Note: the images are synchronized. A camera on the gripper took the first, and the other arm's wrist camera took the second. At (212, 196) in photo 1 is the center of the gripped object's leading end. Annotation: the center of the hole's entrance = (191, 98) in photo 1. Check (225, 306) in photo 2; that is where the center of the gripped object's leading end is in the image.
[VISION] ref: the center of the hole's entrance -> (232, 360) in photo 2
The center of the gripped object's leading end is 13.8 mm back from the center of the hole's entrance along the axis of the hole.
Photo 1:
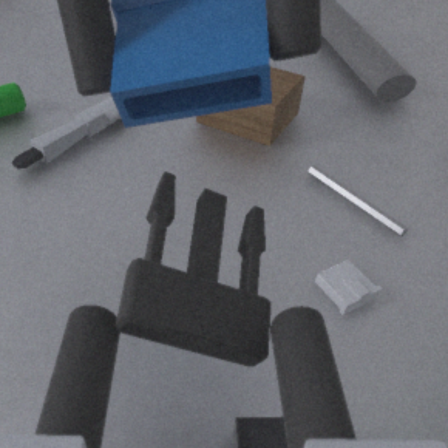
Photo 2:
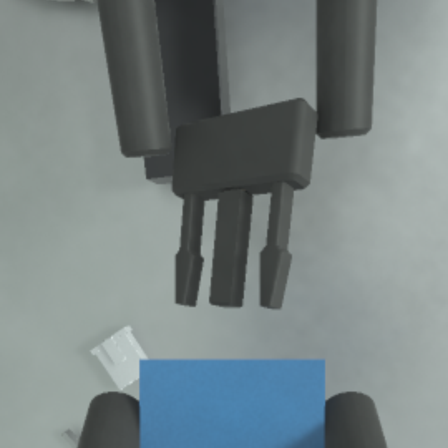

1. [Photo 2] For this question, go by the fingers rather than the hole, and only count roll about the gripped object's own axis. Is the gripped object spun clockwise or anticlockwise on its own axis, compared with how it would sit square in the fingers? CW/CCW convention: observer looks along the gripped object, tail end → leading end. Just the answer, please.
clockwise

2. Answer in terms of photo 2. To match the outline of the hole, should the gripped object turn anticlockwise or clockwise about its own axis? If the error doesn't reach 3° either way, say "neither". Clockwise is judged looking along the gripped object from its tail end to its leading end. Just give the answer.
anticlockwise

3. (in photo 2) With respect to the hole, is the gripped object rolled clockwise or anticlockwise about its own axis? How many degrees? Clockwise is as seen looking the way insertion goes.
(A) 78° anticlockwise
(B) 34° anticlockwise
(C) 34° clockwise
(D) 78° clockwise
C

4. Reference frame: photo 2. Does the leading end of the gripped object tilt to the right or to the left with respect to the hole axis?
left

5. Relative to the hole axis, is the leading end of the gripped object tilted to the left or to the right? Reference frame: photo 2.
left

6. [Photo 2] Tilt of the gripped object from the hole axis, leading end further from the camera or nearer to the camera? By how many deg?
further, 3°

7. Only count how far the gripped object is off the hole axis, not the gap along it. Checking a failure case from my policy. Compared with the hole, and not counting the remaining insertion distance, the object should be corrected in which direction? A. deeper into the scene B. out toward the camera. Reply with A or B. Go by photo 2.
B

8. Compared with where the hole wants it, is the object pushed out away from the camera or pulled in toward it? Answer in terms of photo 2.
Pushed out
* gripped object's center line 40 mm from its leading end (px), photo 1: (194, 339)
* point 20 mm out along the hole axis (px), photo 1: (190, 167)
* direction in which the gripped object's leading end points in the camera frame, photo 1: [0.12, -0.91, 0.39]
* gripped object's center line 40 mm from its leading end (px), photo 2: (242, 126)
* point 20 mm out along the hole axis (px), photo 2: (232, 260)
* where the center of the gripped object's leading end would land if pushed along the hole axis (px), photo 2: (225, 364)
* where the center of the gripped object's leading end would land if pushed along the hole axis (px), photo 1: (211, 154)
